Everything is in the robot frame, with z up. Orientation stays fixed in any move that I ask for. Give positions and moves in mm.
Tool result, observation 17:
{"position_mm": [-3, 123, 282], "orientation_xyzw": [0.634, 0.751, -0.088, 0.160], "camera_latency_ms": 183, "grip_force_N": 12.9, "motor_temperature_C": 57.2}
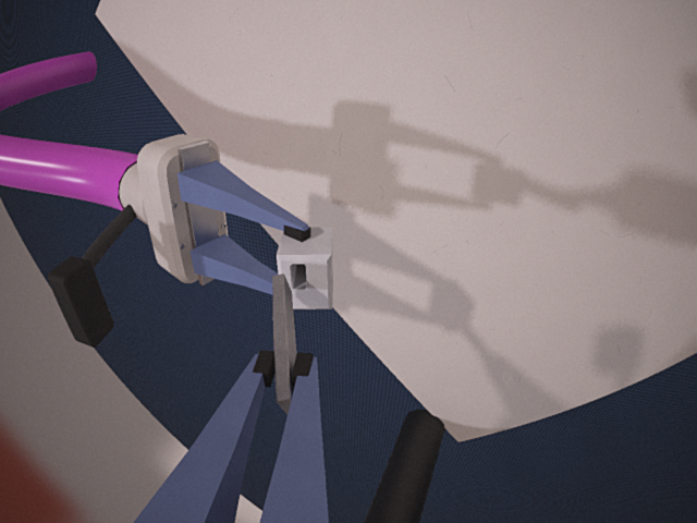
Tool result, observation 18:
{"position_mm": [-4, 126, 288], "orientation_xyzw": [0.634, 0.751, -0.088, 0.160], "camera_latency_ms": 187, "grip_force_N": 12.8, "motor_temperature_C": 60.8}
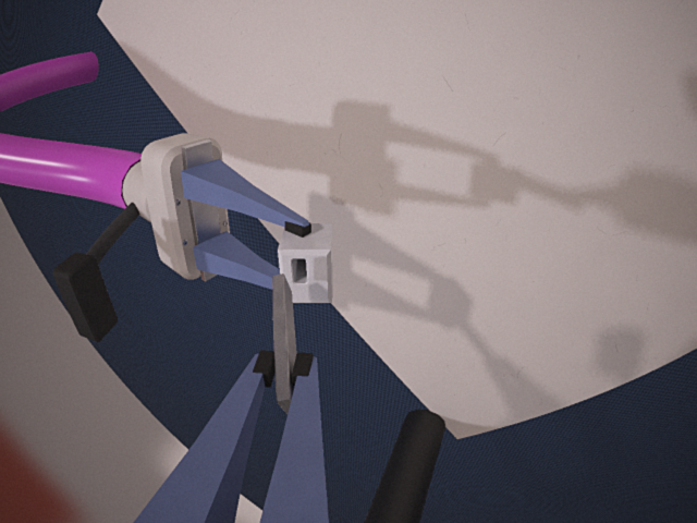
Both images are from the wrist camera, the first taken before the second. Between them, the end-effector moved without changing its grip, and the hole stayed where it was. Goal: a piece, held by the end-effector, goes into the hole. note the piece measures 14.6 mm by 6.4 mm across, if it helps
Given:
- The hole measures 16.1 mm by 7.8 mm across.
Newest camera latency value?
187 ms

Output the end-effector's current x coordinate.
-4
